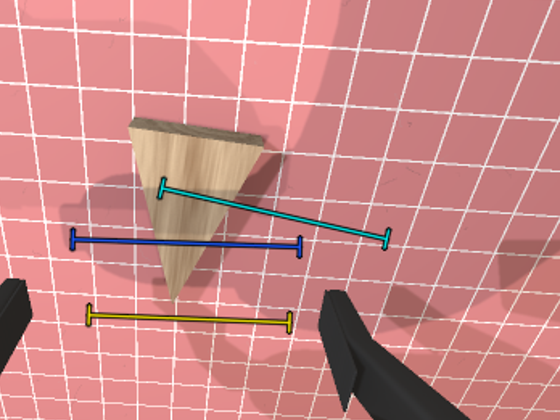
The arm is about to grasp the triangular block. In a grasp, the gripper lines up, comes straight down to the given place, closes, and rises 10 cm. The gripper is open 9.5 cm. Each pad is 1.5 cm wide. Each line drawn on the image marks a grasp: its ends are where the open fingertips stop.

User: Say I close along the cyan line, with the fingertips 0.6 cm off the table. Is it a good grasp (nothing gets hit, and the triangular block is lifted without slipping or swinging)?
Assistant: No
